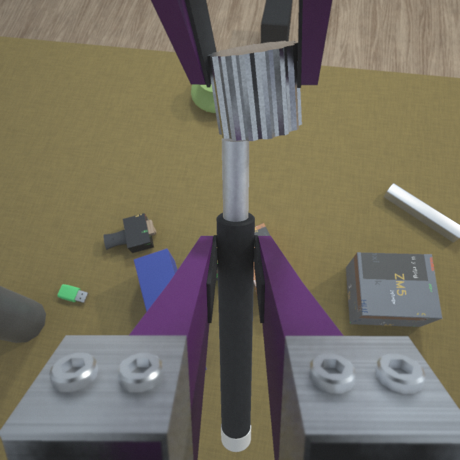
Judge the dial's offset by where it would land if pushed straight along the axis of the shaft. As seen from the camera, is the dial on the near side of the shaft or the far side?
near
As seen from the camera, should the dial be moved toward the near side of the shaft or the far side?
far
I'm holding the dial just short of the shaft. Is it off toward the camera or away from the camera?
It's off toward the camera.
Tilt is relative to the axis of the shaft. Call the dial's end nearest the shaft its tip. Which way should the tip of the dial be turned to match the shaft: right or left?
Left
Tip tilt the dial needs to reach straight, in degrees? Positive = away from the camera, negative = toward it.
-6°
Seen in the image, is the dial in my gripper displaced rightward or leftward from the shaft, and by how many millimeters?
Rightward, 7.2 mm
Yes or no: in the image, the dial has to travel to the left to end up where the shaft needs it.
Yes
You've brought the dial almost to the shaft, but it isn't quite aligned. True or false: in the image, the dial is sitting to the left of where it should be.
False
